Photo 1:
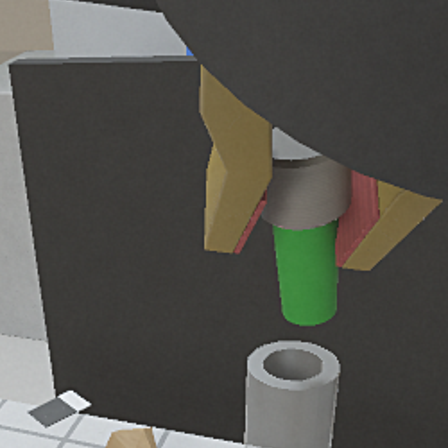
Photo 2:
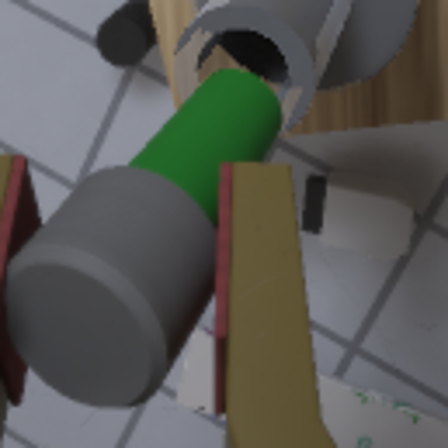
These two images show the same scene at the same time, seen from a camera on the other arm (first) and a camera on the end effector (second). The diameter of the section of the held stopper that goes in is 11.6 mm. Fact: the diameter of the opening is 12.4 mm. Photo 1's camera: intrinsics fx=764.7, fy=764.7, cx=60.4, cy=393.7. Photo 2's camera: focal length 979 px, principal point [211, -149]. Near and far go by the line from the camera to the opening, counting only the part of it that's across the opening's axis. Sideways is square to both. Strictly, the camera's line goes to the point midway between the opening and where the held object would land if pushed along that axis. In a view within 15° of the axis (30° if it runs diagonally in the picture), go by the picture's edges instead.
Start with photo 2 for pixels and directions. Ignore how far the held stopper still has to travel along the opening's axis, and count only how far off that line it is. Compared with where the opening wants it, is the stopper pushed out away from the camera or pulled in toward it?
Pulled in

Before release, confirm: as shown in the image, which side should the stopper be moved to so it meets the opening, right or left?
Left

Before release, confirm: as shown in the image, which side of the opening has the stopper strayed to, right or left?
Right

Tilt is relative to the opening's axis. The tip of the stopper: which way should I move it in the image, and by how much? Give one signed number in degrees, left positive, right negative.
3°

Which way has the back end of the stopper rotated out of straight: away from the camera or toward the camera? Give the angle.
Away from the camera, 11°

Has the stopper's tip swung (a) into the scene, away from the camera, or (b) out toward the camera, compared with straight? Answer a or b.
b
